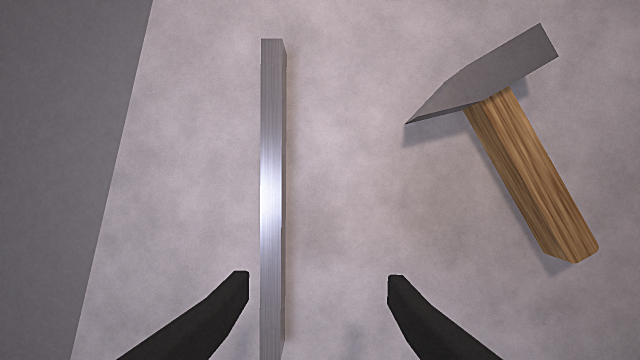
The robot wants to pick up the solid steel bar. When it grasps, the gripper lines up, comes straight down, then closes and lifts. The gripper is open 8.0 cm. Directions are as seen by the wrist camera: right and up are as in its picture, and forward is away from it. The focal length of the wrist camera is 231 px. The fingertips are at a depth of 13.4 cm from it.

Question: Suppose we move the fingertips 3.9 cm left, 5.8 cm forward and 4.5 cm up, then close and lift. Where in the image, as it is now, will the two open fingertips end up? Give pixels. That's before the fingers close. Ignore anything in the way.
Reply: (223, 200) and (319, 202)

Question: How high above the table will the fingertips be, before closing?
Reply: 3.1 cm

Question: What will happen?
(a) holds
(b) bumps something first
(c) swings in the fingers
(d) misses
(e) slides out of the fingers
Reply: d

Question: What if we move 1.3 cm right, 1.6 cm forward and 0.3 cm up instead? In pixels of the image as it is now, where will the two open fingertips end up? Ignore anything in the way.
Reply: (277, 270) and (400, 273)

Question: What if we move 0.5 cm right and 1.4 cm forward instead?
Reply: (263, 276) and (388, 279)
